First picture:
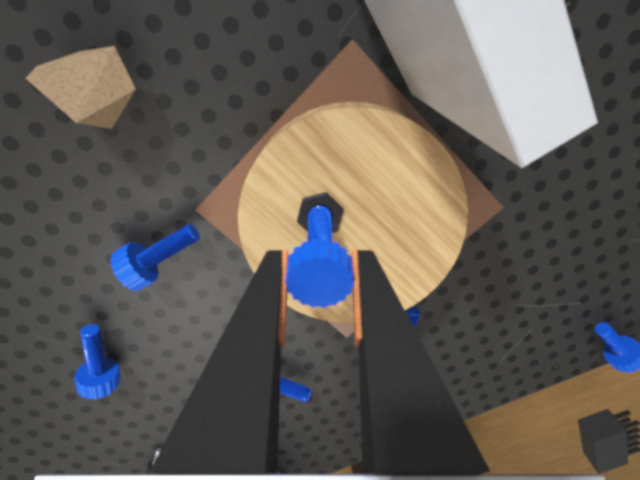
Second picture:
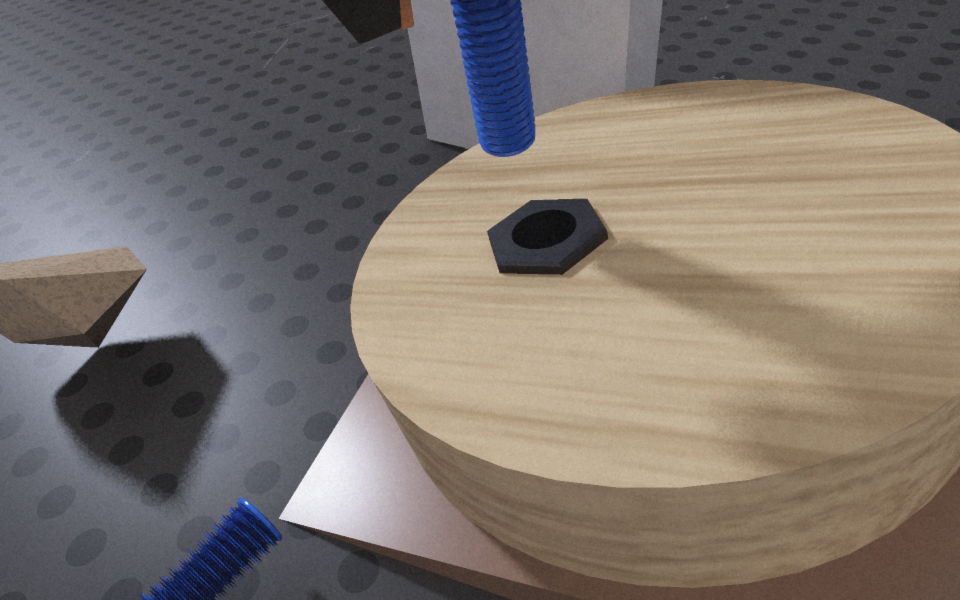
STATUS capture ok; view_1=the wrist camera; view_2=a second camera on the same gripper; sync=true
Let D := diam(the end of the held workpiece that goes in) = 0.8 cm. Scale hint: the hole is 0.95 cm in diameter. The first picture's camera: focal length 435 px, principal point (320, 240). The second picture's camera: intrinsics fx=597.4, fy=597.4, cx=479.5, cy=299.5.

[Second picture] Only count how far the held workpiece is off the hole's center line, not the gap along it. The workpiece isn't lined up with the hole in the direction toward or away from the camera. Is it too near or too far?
Too far
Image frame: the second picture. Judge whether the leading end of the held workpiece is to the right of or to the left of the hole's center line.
Left
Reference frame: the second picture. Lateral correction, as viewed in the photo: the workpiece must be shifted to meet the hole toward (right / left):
Right
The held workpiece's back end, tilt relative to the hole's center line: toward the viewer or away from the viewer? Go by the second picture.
Toward
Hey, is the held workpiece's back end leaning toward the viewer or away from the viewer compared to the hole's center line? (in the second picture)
Toward
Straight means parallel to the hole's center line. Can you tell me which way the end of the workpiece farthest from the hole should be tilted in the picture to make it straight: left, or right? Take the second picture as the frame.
Left
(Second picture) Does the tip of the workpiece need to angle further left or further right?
Further right
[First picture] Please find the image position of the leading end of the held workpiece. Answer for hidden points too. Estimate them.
(319, 215)
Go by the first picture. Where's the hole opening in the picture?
(320, 216)
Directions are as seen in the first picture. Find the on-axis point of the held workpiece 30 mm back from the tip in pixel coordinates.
(319, 273)
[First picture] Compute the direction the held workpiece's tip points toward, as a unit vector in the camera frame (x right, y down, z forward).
[0.00, -0.60, 0.80]
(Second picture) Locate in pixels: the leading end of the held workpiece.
(507, 139)
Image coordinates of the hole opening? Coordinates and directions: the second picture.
(543, 228)
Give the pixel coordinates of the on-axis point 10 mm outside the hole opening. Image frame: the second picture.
(528, 167)
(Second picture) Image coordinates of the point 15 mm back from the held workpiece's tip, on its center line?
(491, 36)
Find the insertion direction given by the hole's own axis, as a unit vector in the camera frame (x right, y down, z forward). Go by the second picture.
[0.27, 0.74, 0.62]
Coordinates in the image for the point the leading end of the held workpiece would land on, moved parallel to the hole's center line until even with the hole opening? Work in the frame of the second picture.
(527, 215)
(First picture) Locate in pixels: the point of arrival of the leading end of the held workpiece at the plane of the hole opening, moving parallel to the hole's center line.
(319, 203)
